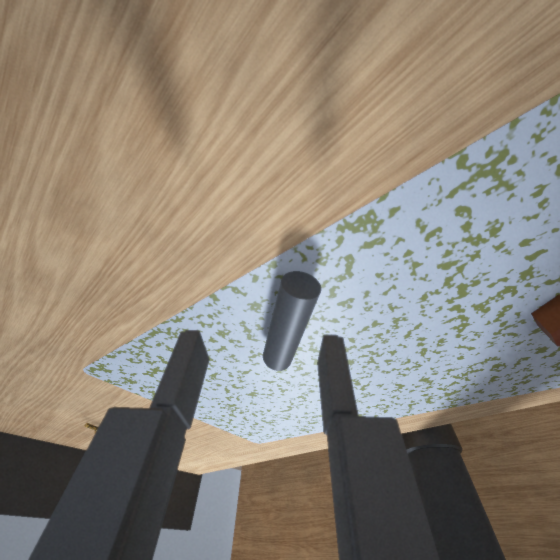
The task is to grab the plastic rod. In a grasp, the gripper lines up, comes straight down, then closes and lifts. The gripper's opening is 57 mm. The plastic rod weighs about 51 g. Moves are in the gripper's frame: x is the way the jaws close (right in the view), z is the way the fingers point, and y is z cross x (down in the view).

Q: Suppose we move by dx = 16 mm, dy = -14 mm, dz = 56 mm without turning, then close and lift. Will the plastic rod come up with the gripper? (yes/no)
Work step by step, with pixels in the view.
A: Open fingertips: (249, 257) and (339, 260)
Their height above the table: 11 mm
Way in: clear.
Between the pads: nothing. They close 5 mm to the side of it.
Answer: no
